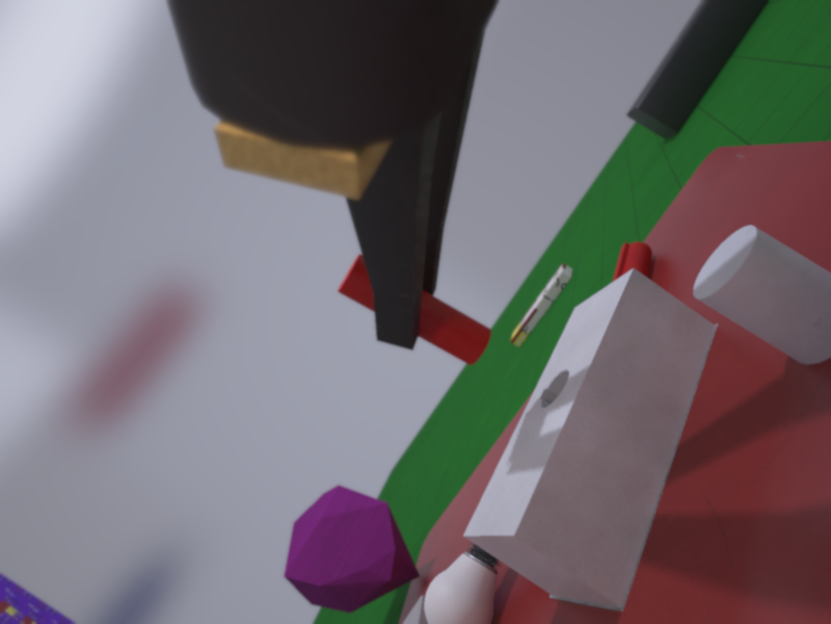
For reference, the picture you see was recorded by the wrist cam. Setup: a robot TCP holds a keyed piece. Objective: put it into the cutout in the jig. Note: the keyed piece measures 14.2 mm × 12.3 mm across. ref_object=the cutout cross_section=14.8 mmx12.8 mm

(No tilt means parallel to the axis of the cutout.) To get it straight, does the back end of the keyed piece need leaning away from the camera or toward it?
Away from the camera
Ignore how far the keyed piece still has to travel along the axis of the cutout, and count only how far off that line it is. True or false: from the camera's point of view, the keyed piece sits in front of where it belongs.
False
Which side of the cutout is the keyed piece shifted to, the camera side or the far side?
The far side, 3.6 mm.
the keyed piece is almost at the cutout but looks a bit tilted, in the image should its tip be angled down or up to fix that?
its tip should be angled down.
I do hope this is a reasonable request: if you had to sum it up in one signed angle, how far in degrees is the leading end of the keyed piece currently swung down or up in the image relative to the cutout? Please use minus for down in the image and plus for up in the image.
+5°
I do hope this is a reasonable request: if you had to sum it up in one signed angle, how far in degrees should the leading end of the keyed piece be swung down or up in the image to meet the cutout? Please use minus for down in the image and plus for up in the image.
-5°
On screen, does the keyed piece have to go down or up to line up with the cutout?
Up
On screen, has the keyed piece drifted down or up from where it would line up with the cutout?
Down
